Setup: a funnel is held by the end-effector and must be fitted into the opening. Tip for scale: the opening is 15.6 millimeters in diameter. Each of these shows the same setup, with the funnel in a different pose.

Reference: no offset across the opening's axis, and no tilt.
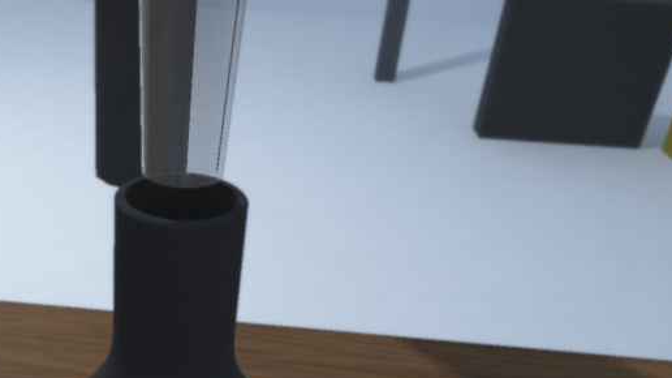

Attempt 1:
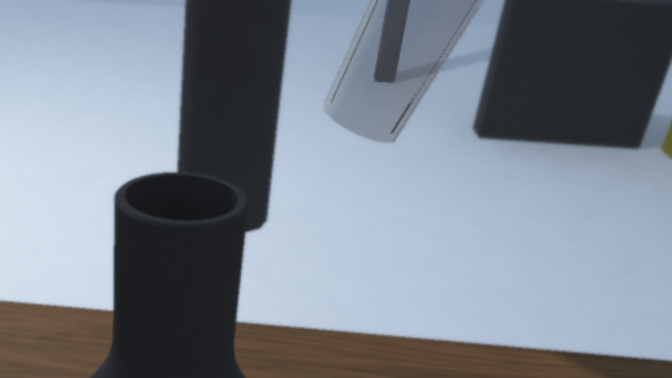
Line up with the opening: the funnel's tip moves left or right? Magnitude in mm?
left, 22.7 mm
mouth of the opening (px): (181, 196)

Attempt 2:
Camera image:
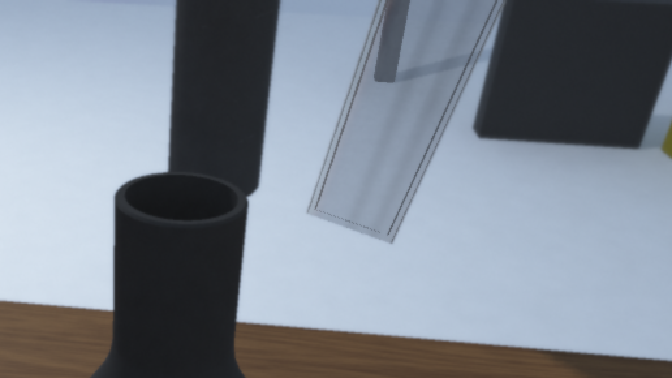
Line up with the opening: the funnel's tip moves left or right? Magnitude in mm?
left, 21.6 mm
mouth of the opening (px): (181, 196)

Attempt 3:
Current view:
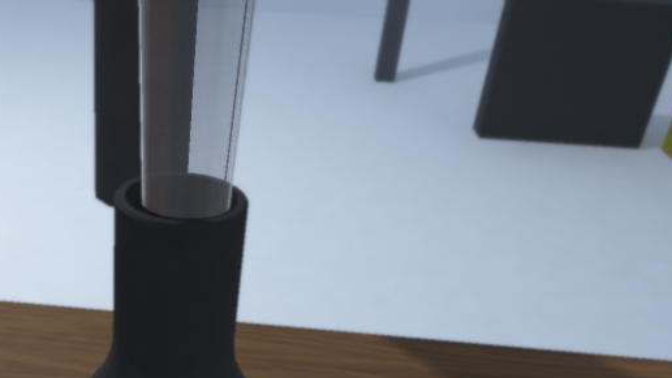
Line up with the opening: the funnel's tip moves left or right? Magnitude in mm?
left, 0.6 mm
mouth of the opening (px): (181, 196)

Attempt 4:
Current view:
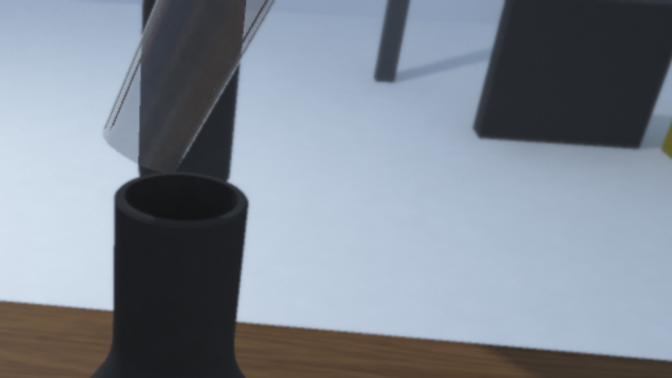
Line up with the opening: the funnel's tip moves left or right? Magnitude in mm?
right, 5.8 mm
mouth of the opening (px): (181, 196)

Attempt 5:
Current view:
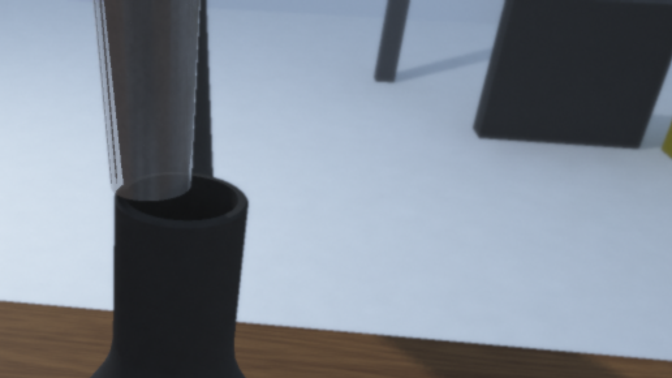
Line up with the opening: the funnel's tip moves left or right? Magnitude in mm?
right, 4.3 mm
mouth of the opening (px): (181, 196)

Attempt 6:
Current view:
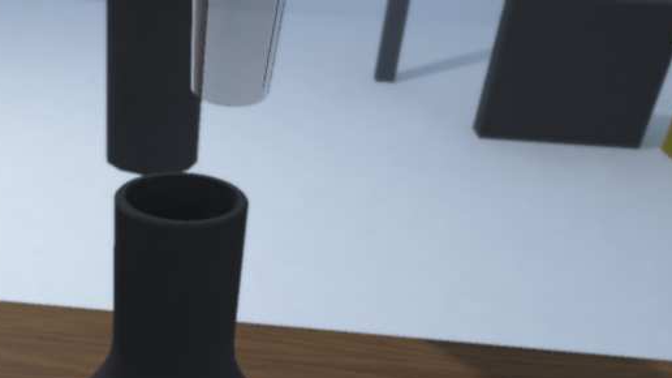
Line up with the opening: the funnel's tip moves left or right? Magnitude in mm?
left, 5.6 mm
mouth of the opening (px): (181, 196)

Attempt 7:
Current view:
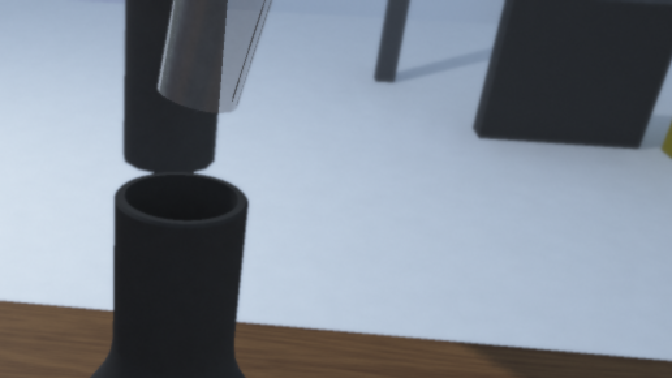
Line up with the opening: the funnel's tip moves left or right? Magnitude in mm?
left, 1.4 mm
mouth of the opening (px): (181, 196)
